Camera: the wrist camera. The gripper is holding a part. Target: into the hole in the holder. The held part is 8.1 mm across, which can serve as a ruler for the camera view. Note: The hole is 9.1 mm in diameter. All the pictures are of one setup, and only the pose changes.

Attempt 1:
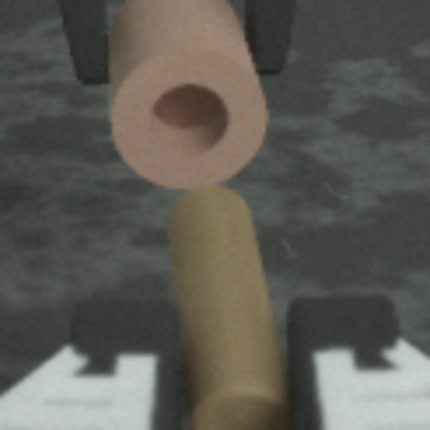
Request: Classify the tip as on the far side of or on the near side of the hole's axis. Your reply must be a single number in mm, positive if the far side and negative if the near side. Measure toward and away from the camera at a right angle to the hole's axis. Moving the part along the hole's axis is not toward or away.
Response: 0

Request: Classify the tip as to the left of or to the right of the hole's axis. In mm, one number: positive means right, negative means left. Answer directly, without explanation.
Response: 0

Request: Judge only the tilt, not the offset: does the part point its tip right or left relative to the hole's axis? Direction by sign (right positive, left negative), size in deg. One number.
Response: +1
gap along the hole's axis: 23 mm

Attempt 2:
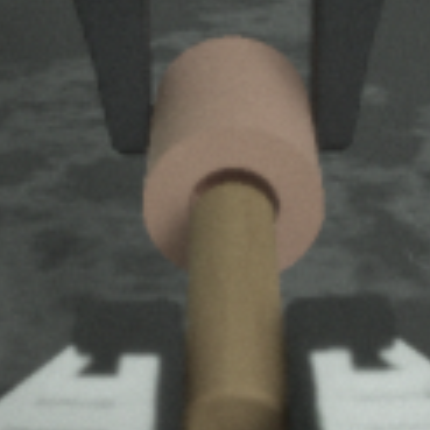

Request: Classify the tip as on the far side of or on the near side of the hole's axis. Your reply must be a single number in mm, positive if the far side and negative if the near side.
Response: 0

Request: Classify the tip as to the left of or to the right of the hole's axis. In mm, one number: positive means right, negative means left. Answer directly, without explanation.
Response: 0

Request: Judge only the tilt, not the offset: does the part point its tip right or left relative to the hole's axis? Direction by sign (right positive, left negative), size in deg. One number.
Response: 0
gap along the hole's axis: 2 mm

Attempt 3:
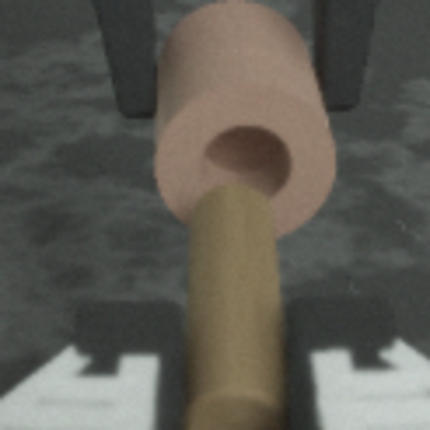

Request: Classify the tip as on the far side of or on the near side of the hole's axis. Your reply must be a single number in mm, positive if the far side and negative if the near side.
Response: +4

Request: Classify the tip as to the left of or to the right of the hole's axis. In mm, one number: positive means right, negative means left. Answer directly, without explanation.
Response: -2

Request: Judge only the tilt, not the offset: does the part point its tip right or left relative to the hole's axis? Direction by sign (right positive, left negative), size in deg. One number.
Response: +2
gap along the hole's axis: 3 mm

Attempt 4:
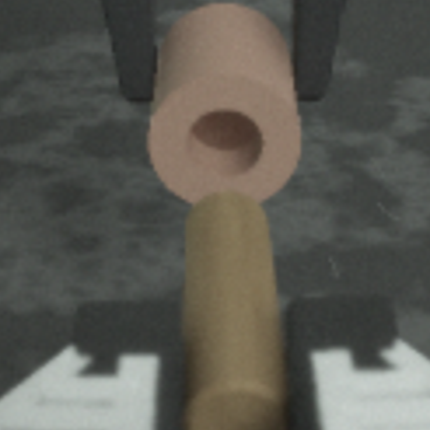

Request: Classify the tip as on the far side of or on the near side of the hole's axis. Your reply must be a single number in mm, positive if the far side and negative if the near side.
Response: -4

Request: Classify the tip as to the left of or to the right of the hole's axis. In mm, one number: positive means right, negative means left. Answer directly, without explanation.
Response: 0

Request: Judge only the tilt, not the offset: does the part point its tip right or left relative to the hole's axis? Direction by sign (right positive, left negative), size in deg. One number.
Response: -1
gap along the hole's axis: 25 mm

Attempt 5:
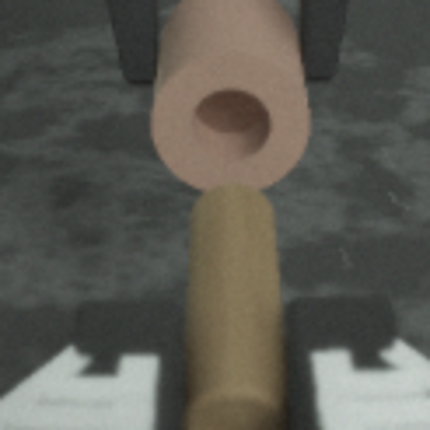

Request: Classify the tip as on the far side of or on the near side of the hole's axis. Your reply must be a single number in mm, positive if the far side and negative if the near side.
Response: 0

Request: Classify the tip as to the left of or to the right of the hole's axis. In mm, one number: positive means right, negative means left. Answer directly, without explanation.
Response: 0

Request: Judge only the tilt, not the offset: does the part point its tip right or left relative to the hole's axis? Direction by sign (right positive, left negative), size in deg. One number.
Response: 0
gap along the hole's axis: 21 mm
